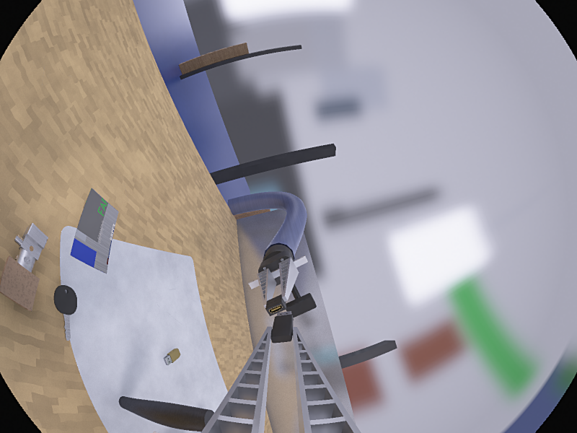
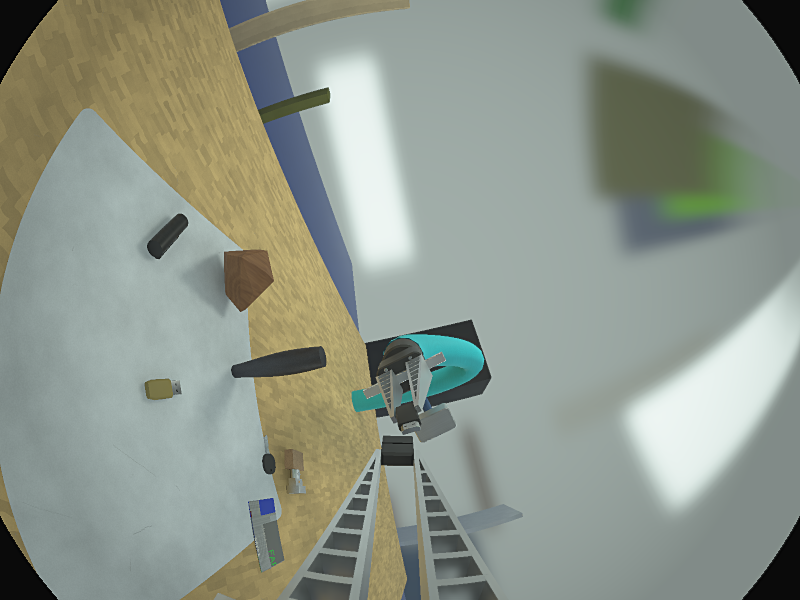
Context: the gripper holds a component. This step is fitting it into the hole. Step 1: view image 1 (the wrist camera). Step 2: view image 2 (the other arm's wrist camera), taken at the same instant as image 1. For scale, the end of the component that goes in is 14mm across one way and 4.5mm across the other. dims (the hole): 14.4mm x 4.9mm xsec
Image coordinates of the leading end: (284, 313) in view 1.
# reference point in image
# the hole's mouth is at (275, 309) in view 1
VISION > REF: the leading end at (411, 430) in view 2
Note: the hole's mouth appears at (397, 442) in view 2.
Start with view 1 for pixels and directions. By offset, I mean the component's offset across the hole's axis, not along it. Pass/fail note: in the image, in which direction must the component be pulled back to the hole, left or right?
Left

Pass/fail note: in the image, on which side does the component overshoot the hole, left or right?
Right

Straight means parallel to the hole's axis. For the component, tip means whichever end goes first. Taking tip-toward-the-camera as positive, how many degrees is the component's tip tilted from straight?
2 degrees

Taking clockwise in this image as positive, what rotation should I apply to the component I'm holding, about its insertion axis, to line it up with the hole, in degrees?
-17°

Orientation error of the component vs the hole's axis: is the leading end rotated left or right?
right

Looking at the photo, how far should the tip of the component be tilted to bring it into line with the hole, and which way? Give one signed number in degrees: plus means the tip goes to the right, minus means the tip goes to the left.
-4°

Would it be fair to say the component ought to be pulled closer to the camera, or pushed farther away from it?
pushed
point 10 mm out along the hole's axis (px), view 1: (275, 313)
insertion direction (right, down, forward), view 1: [-0.03, -0.01, 1.00]
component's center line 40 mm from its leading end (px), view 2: (405, 409)
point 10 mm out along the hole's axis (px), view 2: (397, 435)
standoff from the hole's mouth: 15.9 mm
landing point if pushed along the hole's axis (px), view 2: (411, 440)
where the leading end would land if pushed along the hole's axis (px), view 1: (284, 306)
